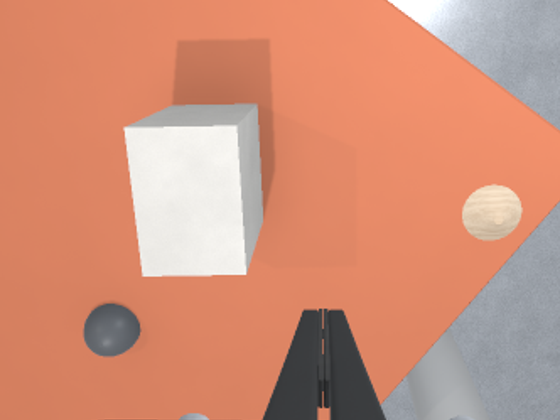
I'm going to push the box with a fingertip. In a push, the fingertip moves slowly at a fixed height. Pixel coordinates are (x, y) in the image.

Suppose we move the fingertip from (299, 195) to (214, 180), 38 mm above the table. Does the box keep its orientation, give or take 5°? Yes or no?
Yes
